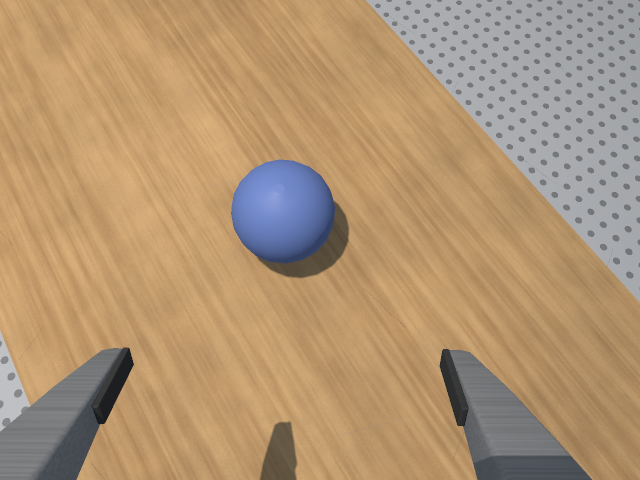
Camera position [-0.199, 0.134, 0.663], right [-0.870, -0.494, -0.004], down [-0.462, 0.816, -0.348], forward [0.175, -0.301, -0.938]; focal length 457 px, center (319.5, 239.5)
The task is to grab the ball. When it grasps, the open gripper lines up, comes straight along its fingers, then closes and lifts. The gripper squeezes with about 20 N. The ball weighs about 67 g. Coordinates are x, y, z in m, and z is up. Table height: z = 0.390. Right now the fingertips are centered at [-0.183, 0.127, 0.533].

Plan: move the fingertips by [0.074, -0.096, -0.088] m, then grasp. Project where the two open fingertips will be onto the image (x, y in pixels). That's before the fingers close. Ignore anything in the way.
[194, 149] and [350, 150]

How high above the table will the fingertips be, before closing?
0.055 m

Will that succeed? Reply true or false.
false

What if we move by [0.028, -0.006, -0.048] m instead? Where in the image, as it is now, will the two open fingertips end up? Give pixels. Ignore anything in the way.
[130, 319] and [350, 320]

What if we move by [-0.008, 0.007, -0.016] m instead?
[161, 393] and [443, 395]

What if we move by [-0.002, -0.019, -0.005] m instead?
[184, 303] and [469, 304]

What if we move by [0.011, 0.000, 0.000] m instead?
[100, 335] and [403, 336]
